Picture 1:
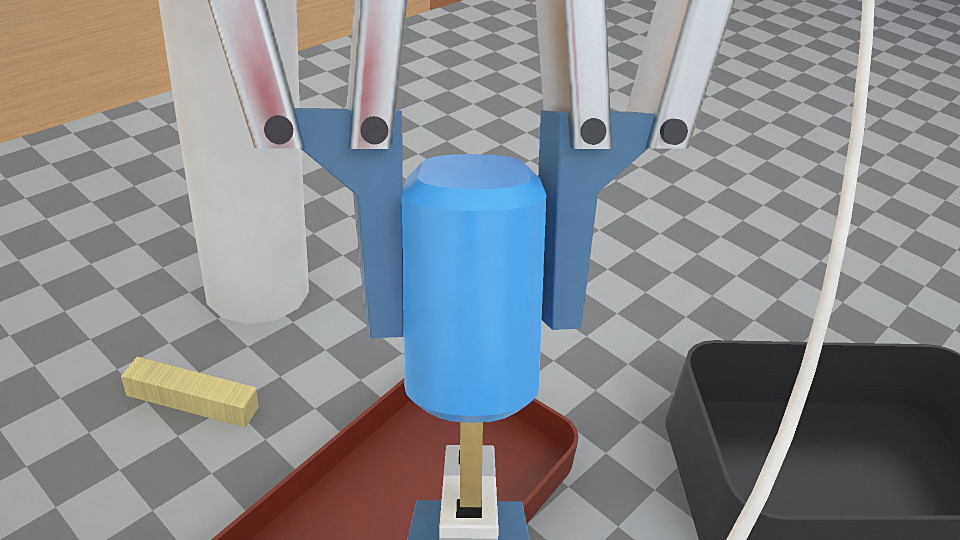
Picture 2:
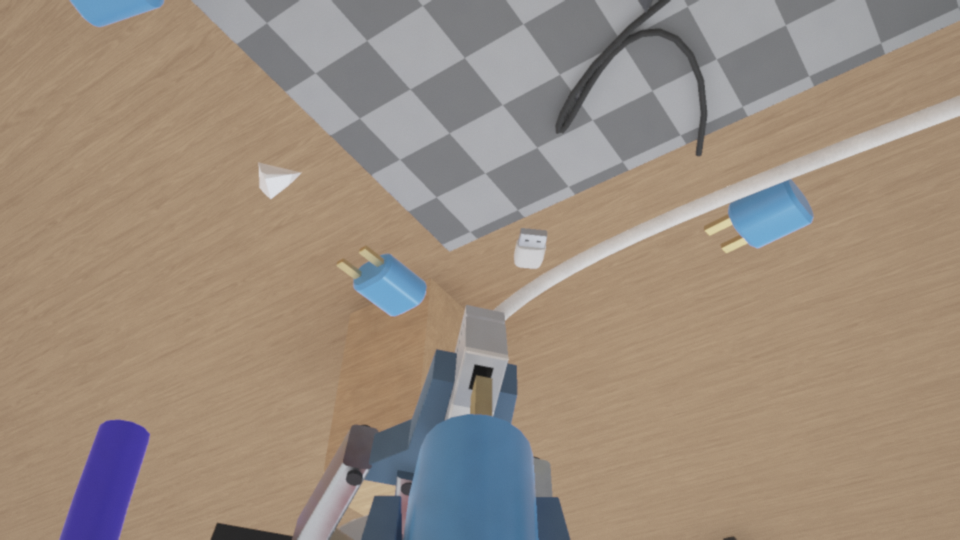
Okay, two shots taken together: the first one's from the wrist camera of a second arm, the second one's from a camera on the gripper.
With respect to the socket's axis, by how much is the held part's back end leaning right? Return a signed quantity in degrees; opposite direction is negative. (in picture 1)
0
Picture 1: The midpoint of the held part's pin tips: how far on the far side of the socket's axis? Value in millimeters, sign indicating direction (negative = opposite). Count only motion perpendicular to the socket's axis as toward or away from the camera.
0.0
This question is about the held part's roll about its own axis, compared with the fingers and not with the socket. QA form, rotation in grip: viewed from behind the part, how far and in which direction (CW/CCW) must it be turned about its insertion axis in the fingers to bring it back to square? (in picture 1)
12° CCW
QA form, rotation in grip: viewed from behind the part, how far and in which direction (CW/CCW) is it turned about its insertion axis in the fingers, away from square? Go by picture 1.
12° CW
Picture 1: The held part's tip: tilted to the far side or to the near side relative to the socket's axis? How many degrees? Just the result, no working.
far side, 5°
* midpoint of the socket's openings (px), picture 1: [469, 481]
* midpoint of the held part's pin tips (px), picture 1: [470, 468]
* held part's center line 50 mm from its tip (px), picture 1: [473, 226]
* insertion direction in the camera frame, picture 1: [-0.02, 0.98, 0.22]
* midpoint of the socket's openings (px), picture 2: [471, 416]
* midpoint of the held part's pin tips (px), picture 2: [471, 422]
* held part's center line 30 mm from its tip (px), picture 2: [468, 509]
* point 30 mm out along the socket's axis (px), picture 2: [470, 491]
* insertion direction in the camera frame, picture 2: [0.00, -0.37, 0.93]
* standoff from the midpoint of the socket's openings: 2.8 mm
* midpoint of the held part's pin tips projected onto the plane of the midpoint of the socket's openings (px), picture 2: [471, 416]
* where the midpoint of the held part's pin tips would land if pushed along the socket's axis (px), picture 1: [470, 481]
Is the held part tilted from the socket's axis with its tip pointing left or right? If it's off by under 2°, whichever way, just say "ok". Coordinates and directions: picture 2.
ok
